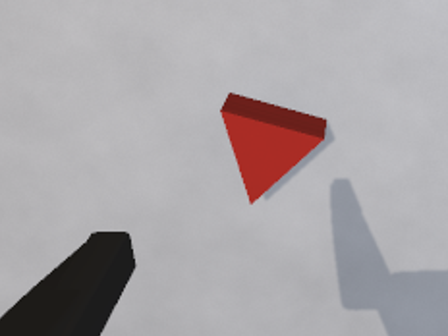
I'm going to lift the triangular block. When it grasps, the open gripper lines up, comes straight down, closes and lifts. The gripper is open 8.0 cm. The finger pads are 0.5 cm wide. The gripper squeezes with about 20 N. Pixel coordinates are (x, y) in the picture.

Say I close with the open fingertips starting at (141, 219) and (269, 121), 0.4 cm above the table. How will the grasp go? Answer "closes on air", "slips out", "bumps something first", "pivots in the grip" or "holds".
bumps something first
